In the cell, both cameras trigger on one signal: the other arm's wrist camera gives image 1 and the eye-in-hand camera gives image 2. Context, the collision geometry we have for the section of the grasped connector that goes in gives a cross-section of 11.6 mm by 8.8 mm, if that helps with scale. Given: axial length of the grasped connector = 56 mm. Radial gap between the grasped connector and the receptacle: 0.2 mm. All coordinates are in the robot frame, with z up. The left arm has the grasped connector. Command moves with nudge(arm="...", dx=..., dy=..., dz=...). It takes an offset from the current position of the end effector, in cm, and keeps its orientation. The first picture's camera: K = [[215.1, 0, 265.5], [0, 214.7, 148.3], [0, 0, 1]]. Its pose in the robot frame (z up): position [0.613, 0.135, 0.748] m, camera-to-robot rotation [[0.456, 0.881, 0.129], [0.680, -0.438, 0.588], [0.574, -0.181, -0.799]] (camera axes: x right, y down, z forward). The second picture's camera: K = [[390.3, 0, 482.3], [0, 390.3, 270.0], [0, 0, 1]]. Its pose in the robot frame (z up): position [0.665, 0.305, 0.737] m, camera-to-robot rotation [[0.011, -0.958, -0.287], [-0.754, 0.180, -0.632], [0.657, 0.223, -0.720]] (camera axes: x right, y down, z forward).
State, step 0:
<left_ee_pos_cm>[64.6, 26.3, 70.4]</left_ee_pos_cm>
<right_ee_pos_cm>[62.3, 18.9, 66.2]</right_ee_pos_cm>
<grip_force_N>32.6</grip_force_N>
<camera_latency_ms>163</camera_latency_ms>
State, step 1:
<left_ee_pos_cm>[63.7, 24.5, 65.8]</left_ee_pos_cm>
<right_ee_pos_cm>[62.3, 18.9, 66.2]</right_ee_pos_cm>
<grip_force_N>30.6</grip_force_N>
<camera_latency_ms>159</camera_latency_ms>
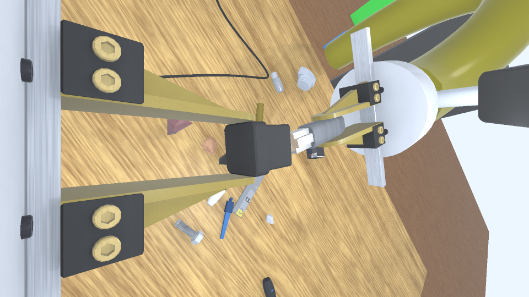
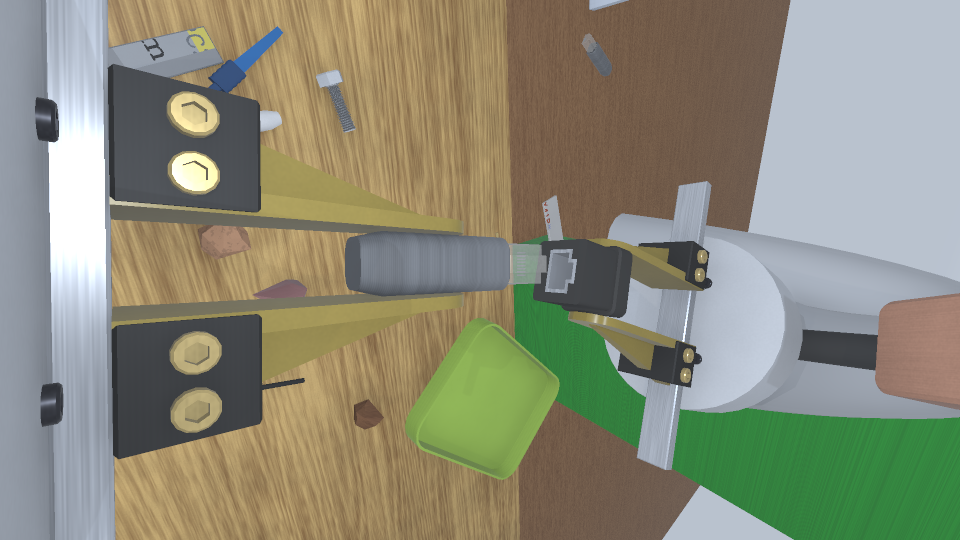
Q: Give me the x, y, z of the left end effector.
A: [63.7, 24.5, 65.8]
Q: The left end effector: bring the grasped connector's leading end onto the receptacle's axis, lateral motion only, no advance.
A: nudge(arm="left", dx=0.0, dy=0.0, dz=0.0)
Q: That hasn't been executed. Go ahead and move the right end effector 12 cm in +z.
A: nudge(arm="right", dx=0.0, dy=0.0, dz=12.0)
